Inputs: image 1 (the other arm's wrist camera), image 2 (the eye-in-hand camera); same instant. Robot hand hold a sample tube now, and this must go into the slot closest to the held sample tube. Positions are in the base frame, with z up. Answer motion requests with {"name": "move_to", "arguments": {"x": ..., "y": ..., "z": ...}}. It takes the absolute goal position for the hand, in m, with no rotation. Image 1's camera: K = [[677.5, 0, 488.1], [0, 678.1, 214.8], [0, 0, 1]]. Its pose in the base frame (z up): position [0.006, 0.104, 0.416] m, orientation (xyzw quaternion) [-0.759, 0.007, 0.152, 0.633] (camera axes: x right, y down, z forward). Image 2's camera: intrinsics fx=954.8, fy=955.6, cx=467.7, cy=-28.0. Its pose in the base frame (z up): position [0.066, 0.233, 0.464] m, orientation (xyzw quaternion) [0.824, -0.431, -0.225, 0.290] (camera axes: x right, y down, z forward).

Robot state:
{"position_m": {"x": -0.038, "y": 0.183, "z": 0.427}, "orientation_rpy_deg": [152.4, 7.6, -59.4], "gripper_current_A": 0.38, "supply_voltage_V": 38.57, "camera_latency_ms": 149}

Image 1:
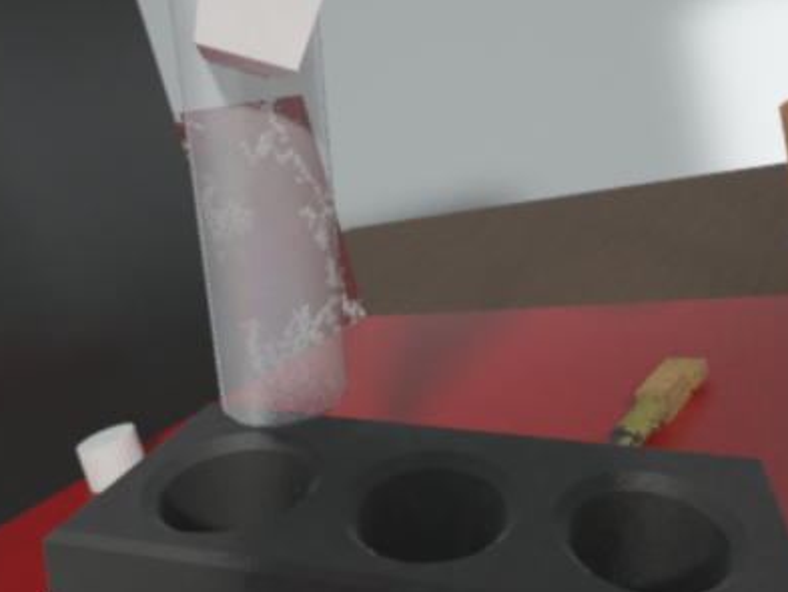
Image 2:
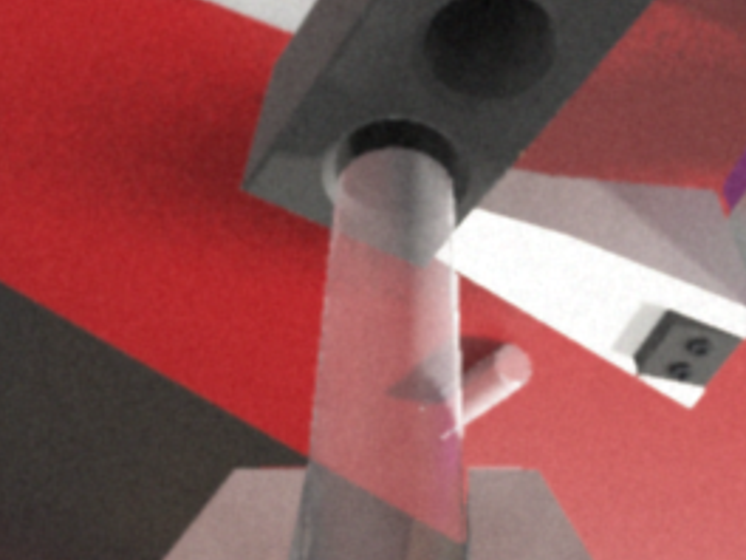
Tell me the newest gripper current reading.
0.38 A

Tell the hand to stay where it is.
{"name": "move_to", "arguments": {"x": -0.038, "y": 0.183, "z": 0.427}}

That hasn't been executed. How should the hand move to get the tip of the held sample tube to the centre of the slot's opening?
{"name": "move_to", "arguments": {"x": -0.047, "y": 0.179, "z": 0.418}}
